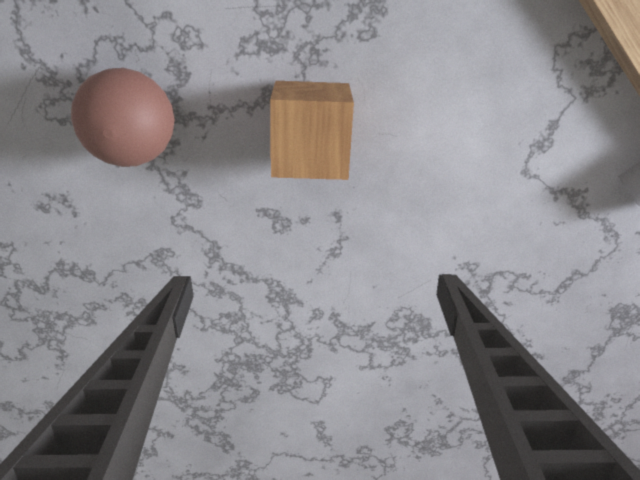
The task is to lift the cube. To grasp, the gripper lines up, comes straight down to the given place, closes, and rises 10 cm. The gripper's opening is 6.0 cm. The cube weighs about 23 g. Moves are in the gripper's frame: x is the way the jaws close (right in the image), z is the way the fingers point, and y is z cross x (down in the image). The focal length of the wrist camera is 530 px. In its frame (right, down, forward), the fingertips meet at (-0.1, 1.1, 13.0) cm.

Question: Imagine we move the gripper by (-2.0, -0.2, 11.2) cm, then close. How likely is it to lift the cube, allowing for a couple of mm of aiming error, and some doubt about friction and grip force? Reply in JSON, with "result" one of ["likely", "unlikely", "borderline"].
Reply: {"result": "unlikely"}

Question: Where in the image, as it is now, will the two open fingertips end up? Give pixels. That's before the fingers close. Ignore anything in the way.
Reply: (195, 133) and (336, 133)

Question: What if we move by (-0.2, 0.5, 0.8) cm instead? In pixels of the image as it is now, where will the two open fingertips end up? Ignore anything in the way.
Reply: (192, 284) and (419, 283)

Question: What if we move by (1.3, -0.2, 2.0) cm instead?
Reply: (253, 239) and (469, 237)

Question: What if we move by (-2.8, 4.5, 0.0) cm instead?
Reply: (112, 418) and (322, 416)

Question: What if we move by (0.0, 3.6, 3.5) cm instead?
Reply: (225, 316) and (404, 315)

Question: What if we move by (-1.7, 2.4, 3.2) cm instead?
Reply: (166, 292) and (354, 291)

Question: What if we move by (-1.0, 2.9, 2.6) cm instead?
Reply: (188, 316) and (379, 314)
